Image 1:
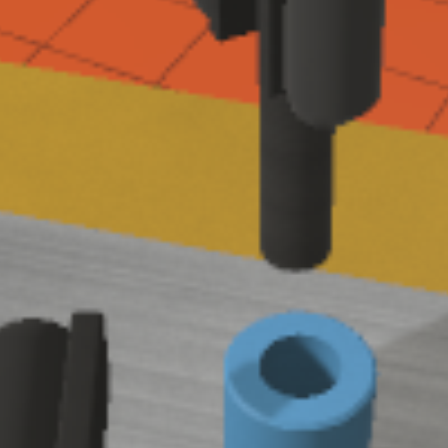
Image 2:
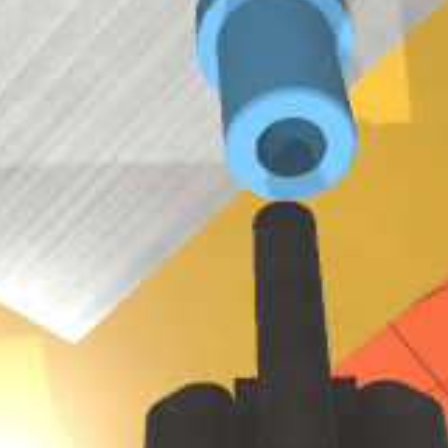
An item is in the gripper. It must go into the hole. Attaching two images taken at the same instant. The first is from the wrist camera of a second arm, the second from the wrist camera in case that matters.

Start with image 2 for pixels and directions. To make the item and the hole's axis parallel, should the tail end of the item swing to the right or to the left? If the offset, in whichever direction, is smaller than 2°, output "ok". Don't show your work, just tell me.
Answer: Right
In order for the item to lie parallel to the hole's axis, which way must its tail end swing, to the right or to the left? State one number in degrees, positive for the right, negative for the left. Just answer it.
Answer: 2.6
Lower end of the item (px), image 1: (295, 247)
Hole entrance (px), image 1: (300, 365)
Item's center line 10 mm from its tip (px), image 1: (296, 144)
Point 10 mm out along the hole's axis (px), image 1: (304, 279)
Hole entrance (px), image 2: (291, 148)
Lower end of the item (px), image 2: (284, 225)
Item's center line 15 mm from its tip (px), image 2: (292, 348)
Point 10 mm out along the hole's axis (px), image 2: (301, 213)
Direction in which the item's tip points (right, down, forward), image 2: [-0.02, -0.65, 0.76]
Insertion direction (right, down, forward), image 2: [-0.07, -0.65, 0.76]
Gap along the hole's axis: 11.8 mm
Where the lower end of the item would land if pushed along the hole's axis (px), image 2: (273, 147)
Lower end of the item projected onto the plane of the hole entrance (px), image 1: (291, 351)
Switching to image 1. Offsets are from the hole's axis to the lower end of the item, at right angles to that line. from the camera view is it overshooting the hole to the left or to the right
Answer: to the left
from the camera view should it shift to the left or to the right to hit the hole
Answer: to the right
